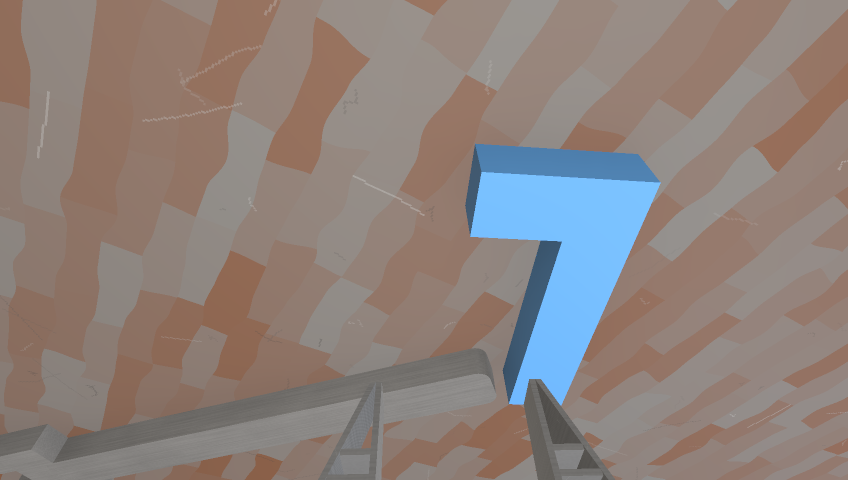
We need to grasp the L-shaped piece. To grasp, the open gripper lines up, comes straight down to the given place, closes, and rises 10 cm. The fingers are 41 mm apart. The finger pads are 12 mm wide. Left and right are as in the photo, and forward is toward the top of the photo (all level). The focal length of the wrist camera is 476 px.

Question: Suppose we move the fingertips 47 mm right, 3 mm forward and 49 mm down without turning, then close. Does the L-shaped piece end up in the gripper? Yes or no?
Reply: Yes

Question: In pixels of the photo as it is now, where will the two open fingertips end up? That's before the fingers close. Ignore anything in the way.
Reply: (518, 270) and (630, 268)

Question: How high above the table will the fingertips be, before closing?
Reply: 6 mm

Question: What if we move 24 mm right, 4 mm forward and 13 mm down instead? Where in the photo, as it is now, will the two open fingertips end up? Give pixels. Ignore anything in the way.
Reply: (463, 348) and (598, 345)

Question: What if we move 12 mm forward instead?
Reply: (380, 369) and (532, 366)

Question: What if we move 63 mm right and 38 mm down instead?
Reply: (568, 296) and (685, 294)

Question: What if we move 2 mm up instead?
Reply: (382, 400) and (527, 397)

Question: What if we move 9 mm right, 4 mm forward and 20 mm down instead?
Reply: (414, 330) and (545, 328)
